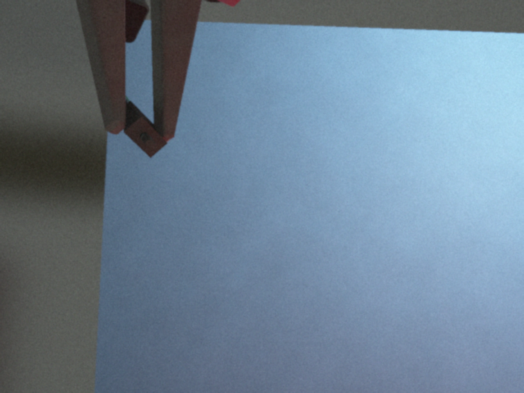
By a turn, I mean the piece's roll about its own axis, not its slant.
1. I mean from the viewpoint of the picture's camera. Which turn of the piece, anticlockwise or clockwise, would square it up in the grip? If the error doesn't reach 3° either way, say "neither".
Anticlockwise
